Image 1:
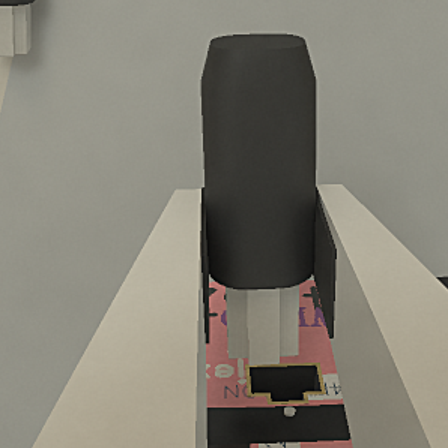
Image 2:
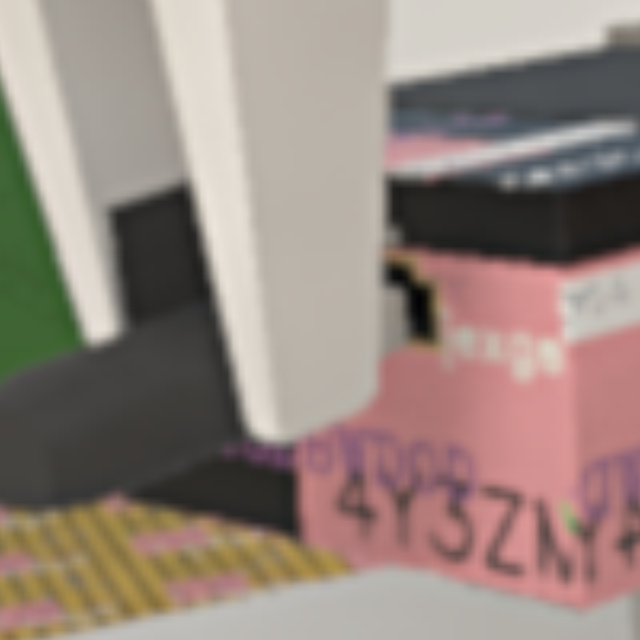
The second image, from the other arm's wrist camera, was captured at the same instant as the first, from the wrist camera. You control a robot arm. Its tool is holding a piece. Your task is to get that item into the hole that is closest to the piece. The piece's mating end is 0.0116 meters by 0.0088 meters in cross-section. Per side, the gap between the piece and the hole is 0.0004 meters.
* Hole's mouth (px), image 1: (284, 379)
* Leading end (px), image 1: (262, 347)
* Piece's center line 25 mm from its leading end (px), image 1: (260, 213)
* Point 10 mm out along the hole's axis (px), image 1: (287, 335)
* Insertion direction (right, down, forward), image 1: [-0.01, 0.88, 0.47]
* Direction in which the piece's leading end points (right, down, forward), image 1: [0.03, 0.92, 0.38]
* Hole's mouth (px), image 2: (399, 309)
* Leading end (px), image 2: (368, 312)
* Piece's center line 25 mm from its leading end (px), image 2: (206, 377)
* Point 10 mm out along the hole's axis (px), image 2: (336, 325)
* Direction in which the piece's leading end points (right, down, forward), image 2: [0.63, -0.28, 0.72]
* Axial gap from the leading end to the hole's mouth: 9.1 mm
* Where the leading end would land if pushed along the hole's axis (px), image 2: (426, 297)
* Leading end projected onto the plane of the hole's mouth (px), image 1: (260, 387)
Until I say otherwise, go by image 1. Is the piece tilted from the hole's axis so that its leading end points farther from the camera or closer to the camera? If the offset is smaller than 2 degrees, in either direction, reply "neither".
Closer
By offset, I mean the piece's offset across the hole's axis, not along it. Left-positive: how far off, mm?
4.3 mm
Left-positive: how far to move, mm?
-4.3 mm
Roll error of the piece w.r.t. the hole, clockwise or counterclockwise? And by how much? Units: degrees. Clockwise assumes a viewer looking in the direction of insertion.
1 degree clockwise
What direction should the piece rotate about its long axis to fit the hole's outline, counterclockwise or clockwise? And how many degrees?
1 degree counterclockwise
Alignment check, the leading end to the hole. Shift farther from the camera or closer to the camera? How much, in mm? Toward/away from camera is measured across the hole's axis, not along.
2.4 mm farther
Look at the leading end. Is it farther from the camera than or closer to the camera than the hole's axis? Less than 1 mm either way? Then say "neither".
Closer
